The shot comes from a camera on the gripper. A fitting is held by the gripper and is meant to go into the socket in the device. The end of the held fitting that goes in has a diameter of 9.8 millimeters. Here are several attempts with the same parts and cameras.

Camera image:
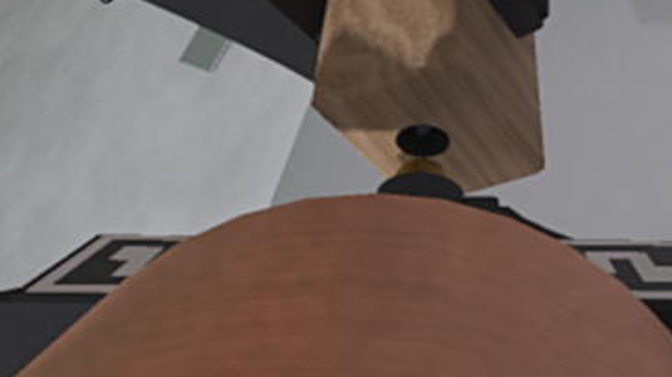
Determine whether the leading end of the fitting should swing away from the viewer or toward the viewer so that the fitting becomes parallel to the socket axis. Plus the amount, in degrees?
0 degrees

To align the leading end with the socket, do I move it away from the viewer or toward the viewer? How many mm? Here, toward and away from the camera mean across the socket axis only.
0.0 mm

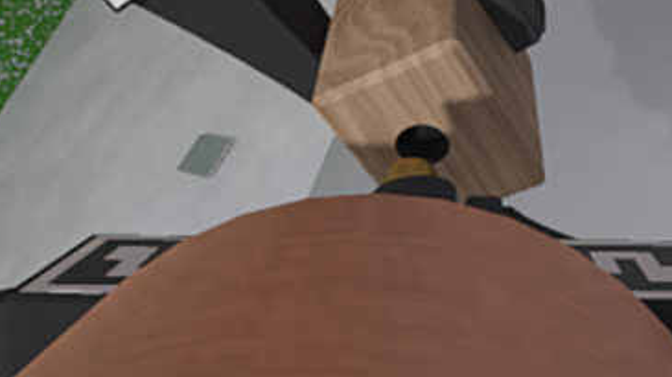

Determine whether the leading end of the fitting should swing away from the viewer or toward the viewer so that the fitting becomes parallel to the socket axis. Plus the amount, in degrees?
away, 16 degrees

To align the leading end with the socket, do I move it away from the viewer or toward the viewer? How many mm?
away, 0.1 mm

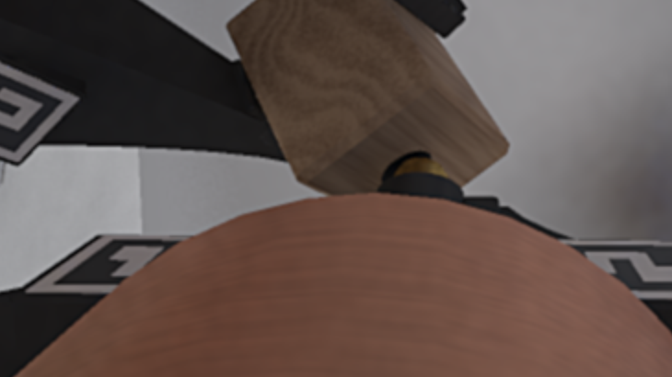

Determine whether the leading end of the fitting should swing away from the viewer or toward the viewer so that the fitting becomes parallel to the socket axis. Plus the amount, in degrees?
toward, 10 degrees

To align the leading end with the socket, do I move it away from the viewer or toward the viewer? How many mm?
away, 2.6 mm

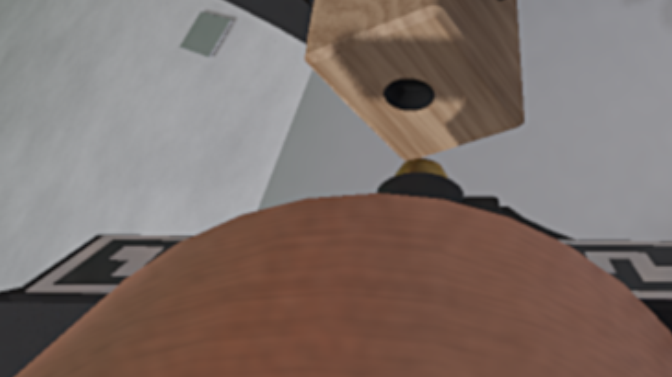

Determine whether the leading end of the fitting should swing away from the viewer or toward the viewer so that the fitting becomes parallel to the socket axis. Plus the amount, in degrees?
0 degrees

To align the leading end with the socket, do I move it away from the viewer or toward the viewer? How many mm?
away, 2.2 mm

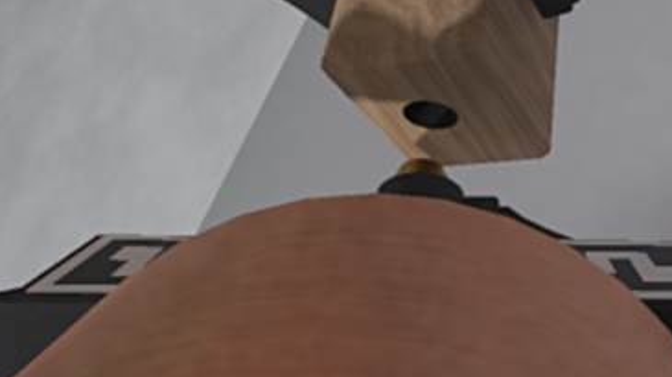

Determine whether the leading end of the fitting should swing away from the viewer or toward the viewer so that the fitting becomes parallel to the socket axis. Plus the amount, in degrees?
toward, 10 degrees

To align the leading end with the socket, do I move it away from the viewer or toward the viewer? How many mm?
toward, 5.2 mm

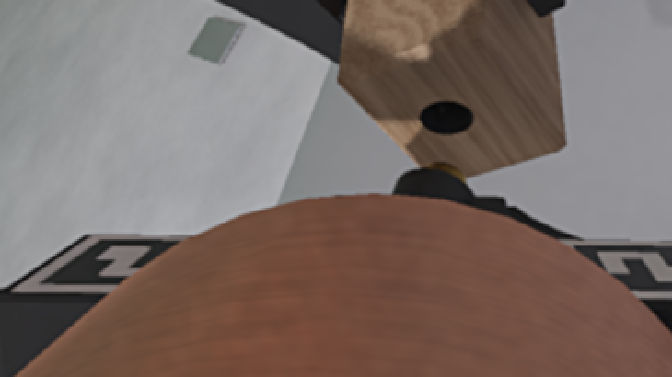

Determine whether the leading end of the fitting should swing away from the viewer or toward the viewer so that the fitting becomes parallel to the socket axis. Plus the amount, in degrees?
toward, 9 degrees

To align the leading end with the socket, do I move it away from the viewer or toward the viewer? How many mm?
toward, 3.7 mm
